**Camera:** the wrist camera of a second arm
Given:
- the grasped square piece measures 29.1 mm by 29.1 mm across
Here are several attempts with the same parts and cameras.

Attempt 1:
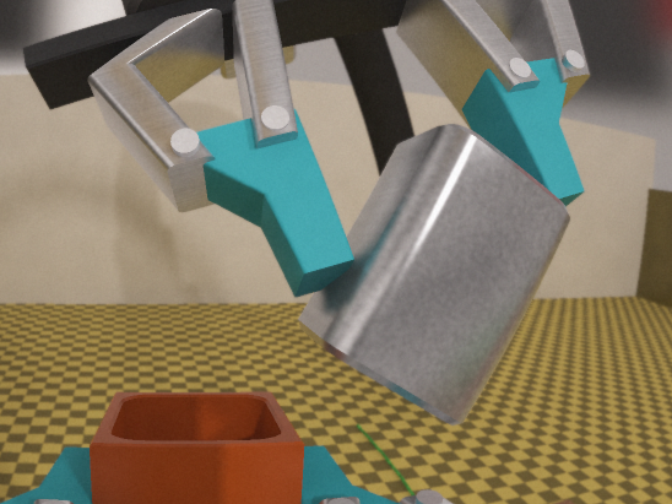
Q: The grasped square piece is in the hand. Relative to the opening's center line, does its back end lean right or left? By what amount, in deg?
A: 30.3° right

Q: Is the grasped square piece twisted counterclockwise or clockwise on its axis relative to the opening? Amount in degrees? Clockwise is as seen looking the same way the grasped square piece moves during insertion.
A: 0.7° clockwise

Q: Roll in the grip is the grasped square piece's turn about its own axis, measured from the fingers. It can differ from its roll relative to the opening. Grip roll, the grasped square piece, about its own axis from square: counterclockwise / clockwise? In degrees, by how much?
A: 1.5° clockwise

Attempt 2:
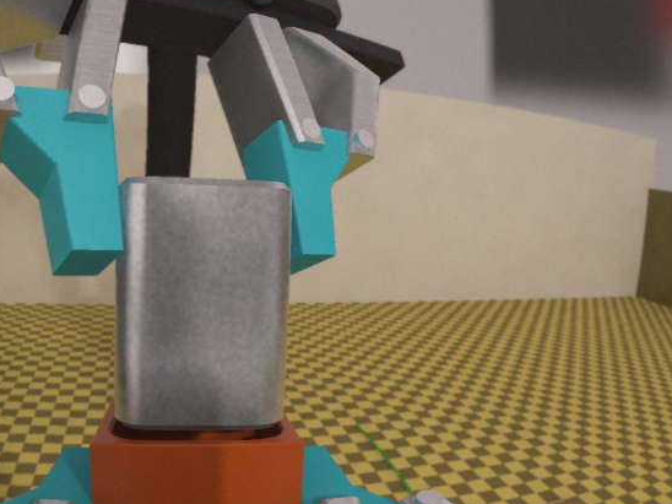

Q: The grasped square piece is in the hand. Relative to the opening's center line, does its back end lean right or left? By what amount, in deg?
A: 1.4° right

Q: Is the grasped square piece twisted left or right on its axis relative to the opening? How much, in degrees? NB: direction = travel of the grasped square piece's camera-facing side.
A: 3.5° right

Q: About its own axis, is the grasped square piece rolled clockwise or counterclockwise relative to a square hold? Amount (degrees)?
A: 21.9° clockwise

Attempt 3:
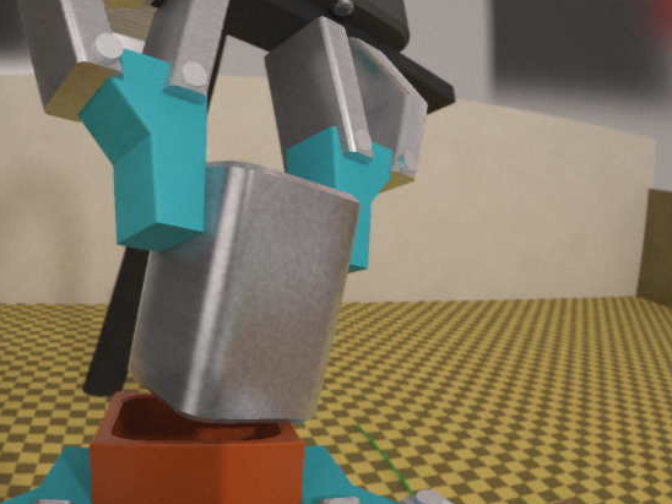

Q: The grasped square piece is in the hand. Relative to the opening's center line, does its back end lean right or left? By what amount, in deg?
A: 11.2° right

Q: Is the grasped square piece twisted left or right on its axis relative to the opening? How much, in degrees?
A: 28.0° right

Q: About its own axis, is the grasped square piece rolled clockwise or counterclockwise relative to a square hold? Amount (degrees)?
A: 0.0°

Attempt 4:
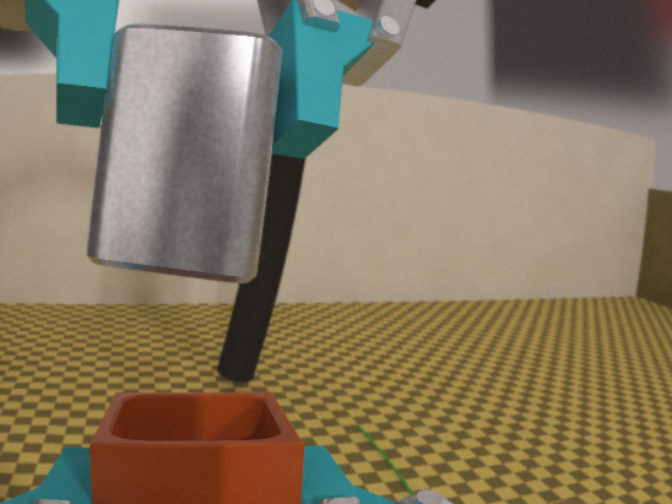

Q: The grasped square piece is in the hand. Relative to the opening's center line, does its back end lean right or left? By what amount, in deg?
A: 6.8° right

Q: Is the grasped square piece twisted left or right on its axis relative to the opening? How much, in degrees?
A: 6.8° left

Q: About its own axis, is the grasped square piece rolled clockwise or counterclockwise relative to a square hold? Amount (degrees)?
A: 18.1° clockwise

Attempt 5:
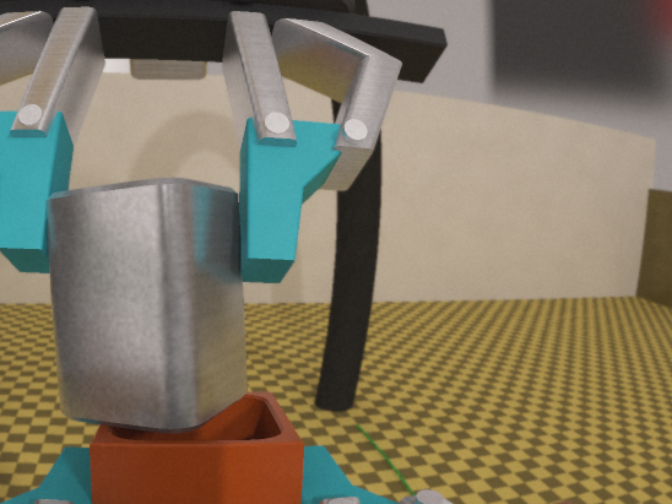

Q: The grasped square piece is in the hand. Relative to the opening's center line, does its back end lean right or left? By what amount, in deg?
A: 3.1° left

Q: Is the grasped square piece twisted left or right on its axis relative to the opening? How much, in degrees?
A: 27.5° left

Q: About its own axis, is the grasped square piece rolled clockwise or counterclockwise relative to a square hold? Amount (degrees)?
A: 27.5° clockwise

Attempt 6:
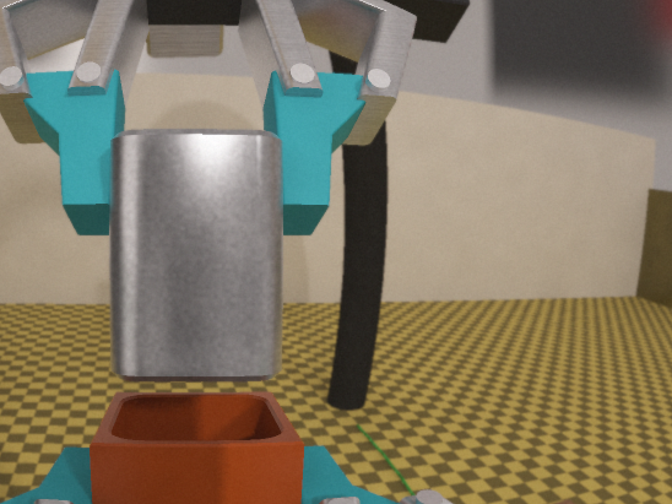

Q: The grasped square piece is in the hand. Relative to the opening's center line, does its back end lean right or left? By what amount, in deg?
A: 0.0°

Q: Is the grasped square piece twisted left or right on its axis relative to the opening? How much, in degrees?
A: 0.0°

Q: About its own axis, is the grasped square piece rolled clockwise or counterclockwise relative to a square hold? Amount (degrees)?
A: 0.0°

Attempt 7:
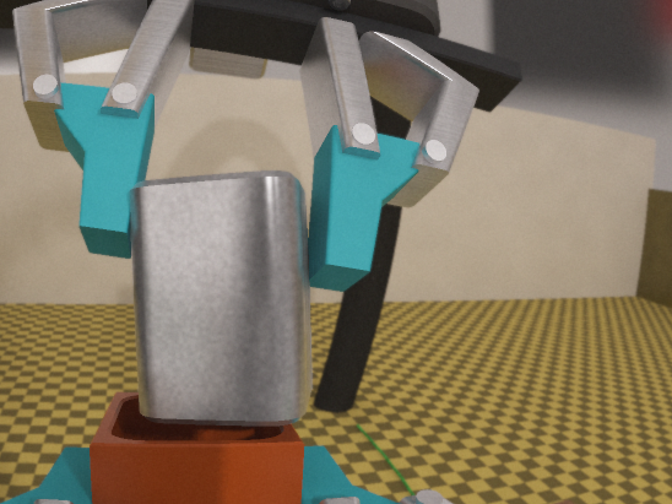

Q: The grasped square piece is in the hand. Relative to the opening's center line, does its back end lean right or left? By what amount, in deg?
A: 2.5° left

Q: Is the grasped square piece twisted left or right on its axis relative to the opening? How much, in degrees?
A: 16.0° left

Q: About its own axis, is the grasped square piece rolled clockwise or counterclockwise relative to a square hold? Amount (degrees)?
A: 16.3° clockwise

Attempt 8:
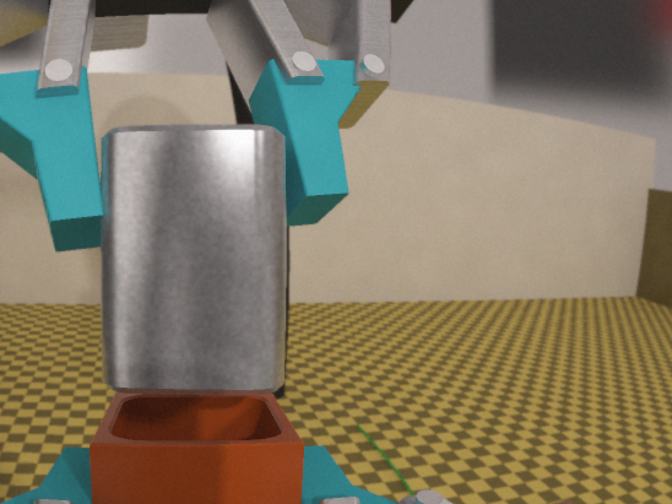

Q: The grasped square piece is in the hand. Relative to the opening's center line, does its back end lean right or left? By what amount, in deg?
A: 0.0°

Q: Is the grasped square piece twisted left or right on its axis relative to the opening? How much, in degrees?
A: 4.0° left

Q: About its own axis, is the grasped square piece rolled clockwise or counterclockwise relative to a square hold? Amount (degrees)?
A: 16.1° clockwise
